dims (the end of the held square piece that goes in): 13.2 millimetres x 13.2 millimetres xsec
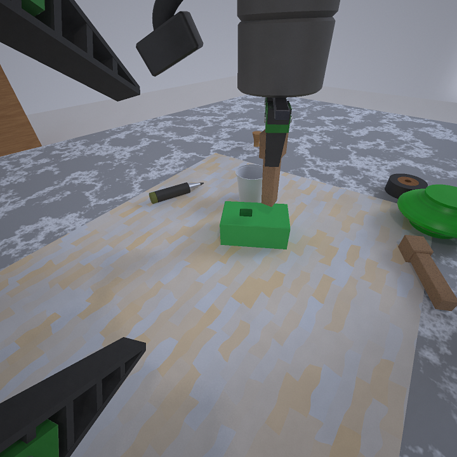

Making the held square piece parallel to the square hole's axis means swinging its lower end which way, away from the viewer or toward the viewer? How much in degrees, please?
toward, 8.7 degrees

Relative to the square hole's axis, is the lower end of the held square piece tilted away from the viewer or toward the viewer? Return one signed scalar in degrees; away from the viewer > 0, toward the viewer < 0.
8.7

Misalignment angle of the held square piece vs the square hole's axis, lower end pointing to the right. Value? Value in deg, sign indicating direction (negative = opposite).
1.7

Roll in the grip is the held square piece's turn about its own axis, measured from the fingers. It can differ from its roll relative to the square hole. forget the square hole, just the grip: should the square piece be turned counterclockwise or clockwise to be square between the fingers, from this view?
counterclockwise

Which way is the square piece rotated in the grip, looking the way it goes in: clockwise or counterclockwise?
clockwise

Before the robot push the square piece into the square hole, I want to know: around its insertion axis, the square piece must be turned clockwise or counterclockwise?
Counterclockwise

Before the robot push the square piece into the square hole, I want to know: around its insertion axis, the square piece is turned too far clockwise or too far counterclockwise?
Too far clockwise

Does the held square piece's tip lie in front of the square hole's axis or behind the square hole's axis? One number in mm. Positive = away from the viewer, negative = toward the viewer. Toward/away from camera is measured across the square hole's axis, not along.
-1.8
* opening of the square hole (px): (245, 212)
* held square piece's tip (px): (269, 201)
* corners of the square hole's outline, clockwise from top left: (239, 208), (252, 209), (251, 216), (238, 215)
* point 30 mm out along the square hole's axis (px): (246, 190)
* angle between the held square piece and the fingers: 8.9 degrees
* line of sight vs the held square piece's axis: 47.8 degrees
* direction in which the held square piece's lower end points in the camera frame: [0.09, 0.67, 0.73]
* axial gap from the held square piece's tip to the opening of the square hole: 17.9 mm
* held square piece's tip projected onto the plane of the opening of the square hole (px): (267, 214)
